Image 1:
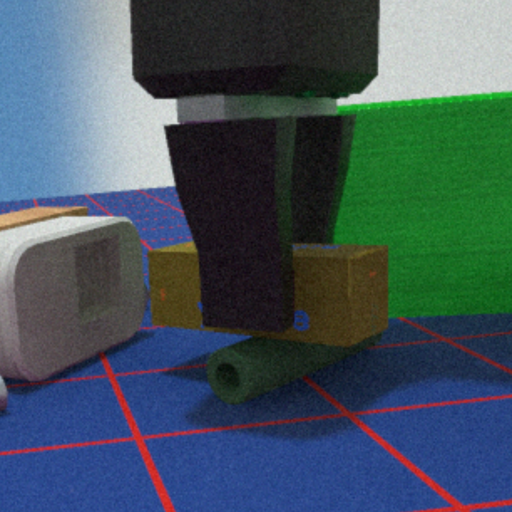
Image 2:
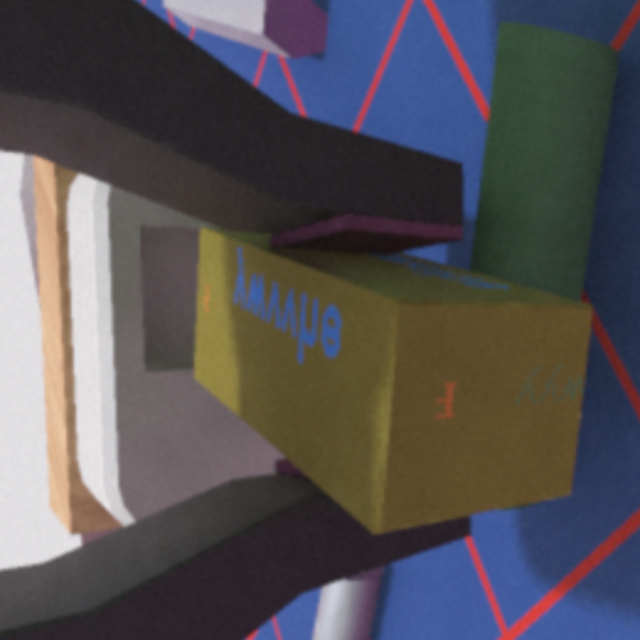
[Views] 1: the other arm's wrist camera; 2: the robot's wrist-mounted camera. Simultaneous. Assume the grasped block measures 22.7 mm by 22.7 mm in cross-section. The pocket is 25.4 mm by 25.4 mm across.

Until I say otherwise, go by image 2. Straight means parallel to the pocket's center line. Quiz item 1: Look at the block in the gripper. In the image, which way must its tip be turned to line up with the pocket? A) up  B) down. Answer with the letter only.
B
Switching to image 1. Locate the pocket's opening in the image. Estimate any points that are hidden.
(99, 278)
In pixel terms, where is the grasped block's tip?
(171, 282)
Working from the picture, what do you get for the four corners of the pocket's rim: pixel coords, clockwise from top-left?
(73, 247), (118, 234), (123, 307), (80, 325)
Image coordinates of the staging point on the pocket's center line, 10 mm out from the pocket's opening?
(125, 280)
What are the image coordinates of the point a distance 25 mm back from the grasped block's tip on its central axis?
(239, 286)
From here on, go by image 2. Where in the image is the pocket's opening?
(228, 299)
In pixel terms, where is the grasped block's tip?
(281, 304)
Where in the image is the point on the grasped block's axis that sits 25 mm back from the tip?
(343, 335)
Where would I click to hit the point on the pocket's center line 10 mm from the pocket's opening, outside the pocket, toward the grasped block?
(247, 301)
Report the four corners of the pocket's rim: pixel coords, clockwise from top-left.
(139, 224), (302, 234), (305, 363), (144, 372)
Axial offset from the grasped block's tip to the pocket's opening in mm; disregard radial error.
27.3 mm
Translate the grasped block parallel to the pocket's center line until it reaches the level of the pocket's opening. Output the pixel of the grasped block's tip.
(227, 298)
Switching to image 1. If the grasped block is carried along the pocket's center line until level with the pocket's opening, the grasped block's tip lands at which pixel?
(100, 278)
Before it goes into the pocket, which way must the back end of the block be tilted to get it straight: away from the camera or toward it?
The back end must be tilted 7° away from the camera.
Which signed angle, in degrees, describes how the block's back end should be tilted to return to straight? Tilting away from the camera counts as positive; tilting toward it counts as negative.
+7°
